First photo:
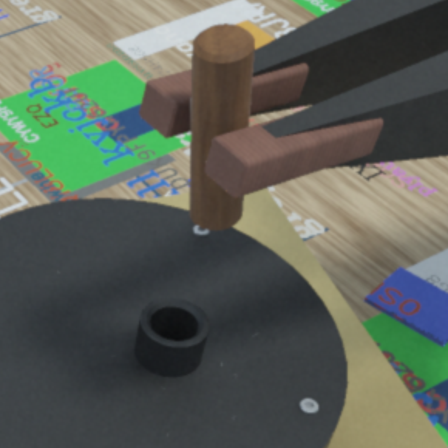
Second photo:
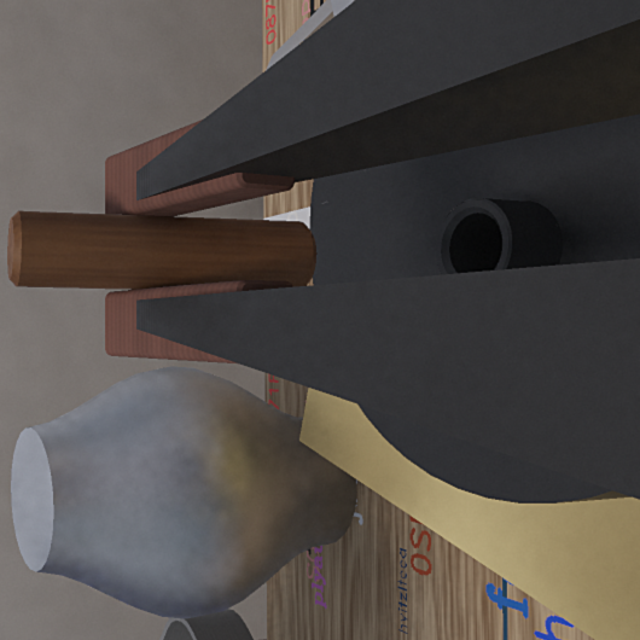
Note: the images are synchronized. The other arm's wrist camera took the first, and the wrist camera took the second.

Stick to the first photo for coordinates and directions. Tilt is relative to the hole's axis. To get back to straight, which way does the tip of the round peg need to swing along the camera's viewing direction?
Toward the camera
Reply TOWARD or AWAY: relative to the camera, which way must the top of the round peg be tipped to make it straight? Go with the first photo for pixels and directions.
AWAY
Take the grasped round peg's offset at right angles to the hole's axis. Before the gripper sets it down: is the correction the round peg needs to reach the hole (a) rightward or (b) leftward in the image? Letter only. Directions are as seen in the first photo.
b
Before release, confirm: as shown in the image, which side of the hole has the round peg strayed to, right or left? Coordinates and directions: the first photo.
Right
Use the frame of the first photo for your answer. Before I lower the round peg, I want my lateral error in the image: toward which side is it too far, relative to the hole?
The right.
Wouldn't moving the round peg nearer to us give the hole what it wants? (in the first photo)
No
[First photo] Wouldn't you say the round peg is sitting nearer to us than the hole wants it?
Yes
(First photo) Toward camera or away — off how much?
0.9 mm toward the camera.
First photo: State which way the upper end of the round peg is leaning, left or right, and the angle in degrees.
Left, 8 degrees
